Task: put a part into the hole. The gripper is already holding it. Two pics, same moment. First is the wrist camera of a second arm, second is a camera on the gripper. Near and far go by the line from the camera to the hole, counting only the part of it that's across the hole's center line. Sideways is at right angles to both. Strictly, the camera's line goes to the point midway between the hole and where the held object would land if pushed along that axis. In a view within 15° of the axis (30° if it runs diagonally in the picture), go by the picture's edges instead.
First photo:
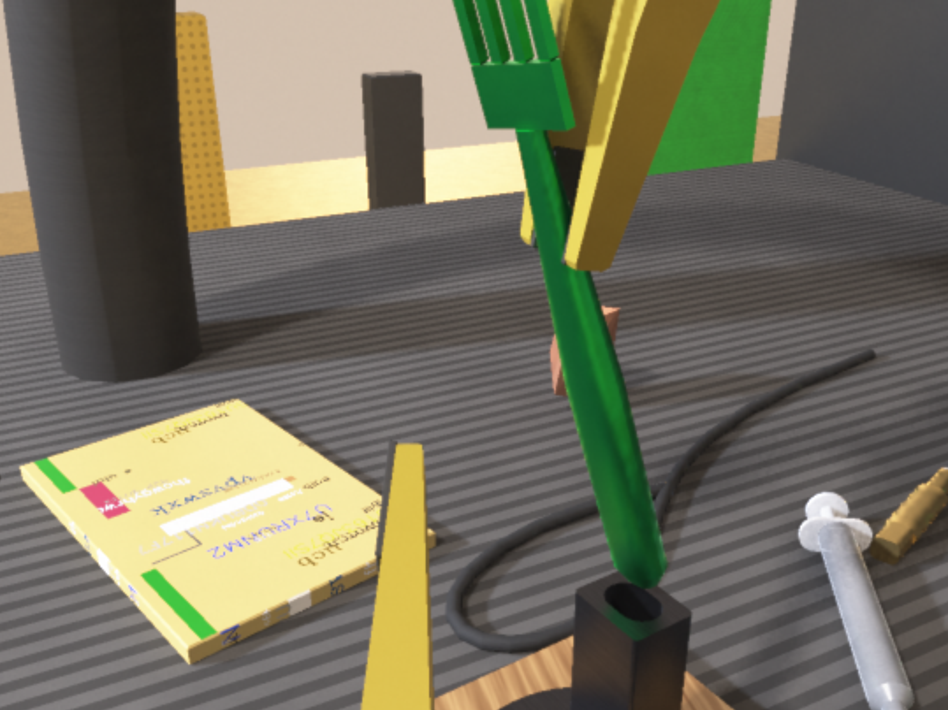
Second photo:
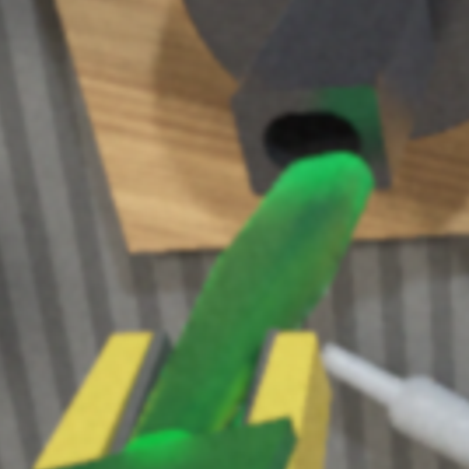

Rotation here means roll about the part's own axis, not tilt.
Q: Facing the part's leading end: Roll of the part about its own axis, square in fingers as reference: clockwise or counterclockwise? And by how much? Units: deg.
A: Clockwise, 11°
